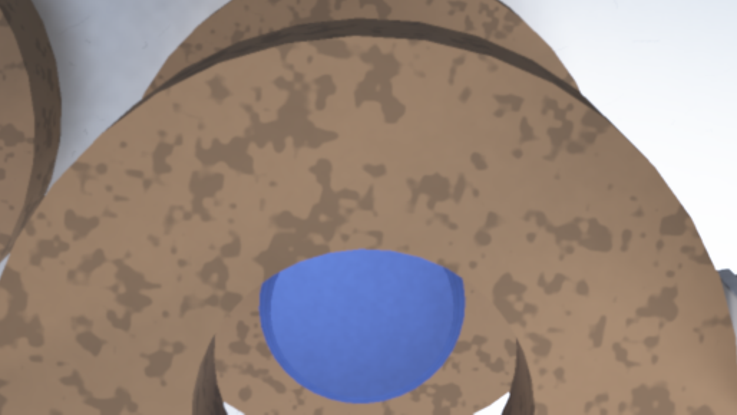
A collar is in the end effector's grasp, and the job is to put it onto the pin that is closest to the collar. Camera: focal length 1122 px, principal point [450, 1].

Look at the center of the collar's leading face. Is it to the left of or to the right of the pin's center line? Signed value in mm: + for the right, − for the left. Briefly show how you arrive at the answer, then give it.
Leading end at [366, 352], pin at [362, 309]
Gap along the axis ≈ 5.2 mm
Pushed straight on, it lands at [367, 330]
Its miss has a component of 4.9 px to the right
Scale that way ≈ 10.4 px/mm
Offset = 4.9 / 10.4 = 0.5 mm
So: +0.5

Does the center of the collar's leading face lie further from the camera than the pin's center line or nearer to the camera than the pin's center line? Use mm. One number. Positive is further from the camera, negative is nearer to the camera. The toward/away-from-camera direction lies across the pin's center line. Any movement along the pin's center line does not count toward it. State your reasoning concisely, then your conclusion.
Leading end at [366, 352], pin at [362, 309]
Gap along the axis ≈ 5.2 mm
Pushed straight on, it lands at [367, 330]
Its miss has a component of 20.3 px further from the camera
Scale that way ≈ 10.02 px/mm
Offset = 20.3 / 10.02 = 2.0 mm
So: +2.0

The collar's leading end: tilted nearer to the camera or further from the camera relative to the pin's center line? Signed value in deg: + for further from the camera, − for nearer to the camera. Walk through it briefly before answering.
If it were straight, the collar would be seen about 23° from end-on
It's seen about 23° from end-on
Its tail end leans 23 - 23 = 0°
So: 0

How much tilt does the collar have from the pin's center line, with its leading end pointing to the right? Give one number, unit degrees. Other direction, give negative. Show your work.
Leading end at [366, 352]
10 mm back along its center line: [365, 402]
If it were straight, that would be at [365, 403]
The difference has a component of 0.7 px to the left
At about 12.07 px/mm, that's 0.7 / 12.07 = 0.1 mm
Its tail end leans asin(0.1 / 10) = 1° that way, so its leading end points to the right
So: +1
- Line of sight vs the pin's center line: 21°
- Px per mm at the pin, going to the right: 10.4
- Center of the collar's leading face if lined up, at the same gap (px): [362, 331]
